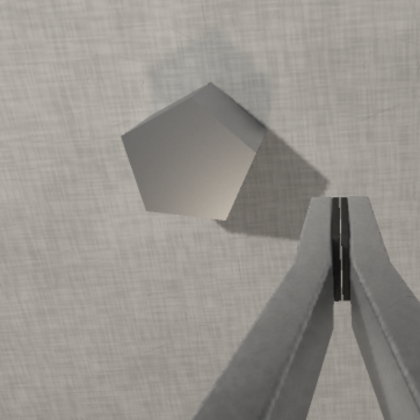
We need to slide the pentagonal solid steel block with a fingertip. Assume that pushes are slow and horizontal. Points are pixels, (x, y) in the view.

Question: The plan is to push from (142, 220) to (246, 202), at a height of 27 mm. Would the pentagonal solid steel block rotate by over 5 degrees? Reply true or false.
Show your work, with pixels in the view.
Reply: In the view, it goes mostly right.
The center of mass is at (198, 152).
The push's line passes below the center of mass.
Pushing right, below the center of mass, turns it counterclockwise.
Answer: true
